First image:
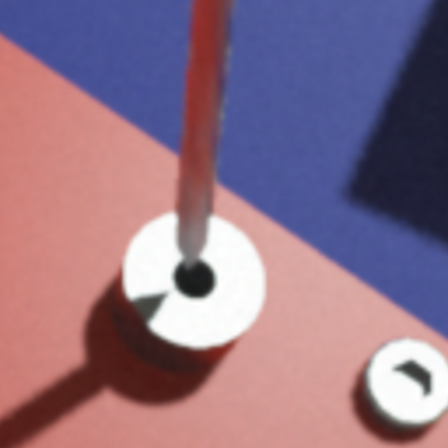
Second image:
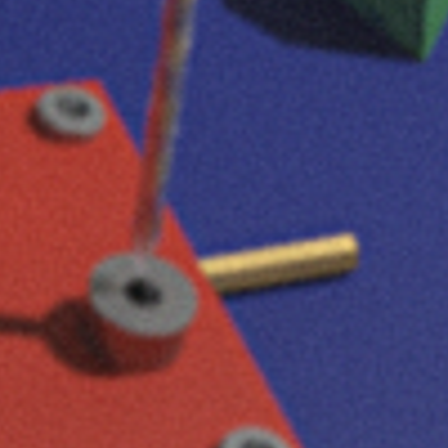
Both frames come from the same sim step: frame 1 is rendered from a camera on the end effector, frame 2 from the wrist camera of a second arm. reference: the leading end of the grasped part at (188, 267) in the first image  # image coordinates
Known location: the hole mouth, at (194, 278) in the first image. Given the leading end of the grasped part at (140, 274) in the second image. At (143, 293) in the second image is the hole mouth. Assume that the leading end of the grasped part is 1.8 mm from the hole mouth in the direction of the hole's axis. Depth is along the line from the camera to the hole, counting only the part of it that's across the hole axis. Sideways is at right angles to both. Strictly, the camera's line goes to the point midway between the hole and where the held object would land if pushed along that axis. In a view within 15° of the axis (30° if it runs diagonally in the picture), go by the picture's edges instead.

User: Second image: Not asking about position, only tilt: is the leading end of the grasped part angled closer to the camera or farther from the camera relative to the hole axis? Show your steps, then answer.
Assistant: Leading end at (140, 274)
20 mm back along its center line: (168, 82)
If it were straight, that would be at (195, 109)
The difference has a component of 21.5 px farther from the camera
At about 7.63 px/mm, that's 21.5 / 7.63 = 2.8 mm
Its tail end leans asin(2.8 / 20) = 8° that way, so its leading end points closer to the camera
=> closer

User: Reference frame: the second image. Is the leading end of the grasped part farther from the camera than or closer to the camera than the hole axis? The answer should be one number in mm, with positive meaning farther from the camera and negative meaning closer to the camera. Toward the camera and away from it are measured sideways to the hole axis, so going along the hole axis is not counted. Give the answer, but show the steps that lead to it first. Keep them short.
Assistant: The second image: leading end at (140, 274), hole at (143, 293)
The first image: leading end at (188, 267), hole at (194, 278)
Let g be the gap along the axis, d the offset away from the second image's camera, and s the offset to the right in the second image
s ≈ -0.8 mm
In the second image it looks 1.5 mm out along the axis: 0.72 g + 0.7 d = 1.5
In the first image it looks -0.7 mm across the axis (right is positive): -0.77 d + 0.64 s = -0.7
Solving: g = 1.8 mm, d = 0.2 mm
=> 0.2

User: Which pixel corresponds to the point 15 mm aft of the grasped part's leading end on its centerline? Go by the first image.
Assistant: (199, 155)

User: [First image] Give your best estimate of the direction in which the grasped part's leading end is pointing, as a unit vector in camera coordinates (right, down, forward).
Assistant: [0.03, 0.32, 0.95]

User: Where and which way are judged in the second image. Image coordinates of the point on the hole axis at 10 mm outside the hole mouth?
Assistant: (169, 215)

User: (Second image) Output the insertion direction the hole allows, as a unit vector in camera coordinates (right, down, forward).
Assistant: [-0.12, 0.67, 0.73]

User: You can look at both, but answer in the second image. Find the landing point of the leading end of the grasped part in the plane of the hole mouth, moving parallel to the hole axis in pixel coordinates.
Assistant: (135, 287)

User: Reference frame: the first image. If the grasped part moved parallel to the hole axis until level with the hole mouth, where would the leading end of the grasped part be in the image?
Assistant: (182, 277)

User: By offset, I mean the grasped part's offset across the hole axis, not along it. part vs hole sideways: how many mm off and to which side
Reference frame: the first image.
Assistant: 0.7 mm, left

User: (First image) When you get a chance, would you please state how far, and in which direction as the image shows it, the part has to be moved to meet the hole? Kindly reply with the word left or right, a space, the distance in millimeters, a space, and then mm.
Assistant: right 0.7 mm
